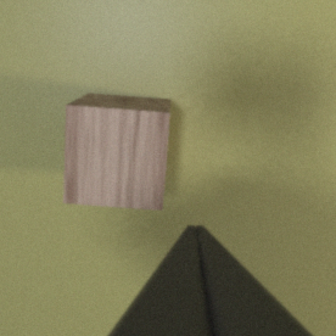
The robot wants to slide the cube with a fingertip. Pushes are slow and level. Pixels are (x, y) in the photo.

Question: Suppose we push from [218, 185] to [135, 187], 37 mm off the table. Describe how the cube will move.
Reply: It slides, and turns clockwise by about 15° (seen from above).
